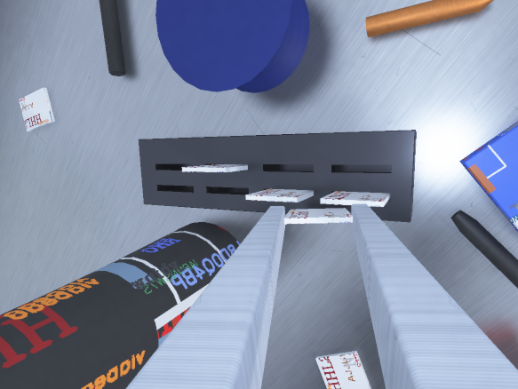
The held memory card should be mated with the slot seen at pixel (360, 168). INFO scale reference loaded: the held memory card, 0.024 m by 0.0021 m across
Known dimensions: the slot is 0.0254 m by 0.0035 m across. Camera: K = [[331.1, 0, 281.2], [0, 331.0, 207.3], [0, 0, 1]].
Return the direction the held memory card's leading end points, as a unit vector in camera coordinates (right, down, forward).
[0.11, -0.09, 0.99]
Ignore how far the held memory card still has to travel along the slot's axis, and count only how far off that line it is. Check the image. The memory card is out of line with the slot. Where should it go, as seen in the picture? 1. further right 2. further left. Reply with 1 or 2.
1
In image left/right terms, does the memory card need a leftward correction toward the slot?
No
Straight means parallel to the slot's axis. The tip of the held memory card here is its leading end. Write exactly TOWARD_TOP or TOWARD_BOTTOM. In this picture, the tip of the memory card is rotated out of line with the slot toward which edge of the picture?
TOWARD_BOTTOM
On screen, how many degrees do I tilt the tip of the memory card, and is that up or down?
5°, up
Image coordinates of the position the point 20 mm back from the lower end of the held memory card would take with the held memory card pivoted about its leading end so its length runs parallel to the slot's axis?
[302, 219]
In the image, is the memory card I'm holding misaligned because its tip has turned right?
No
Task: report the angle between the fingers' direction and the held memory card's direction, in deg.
18
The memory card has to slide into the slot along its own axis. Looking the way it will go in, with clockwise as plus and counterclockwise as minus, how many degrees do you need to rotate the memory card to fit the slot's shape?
+2°
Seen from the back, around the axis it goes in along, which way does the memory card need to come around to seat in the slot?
Clockwise
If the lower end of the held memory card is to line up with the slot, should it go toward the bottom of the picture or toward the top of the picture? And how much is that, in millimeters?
18.7 mm up
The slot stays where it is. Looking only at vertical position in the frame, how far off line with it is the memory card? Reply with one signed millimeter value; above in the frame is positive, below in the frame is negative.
-18.7 mm
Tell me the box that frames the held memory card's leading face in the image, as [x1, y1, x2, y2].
[290, 207, 345, 214]
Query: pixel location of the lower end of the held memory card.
[317, 211]
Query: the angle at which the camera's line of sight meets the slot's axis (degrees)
10
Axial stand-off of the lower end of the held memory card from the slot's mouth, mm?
Can't tell exactly from nearly end-on: about 0 to 10 mm. A side view would settle it.
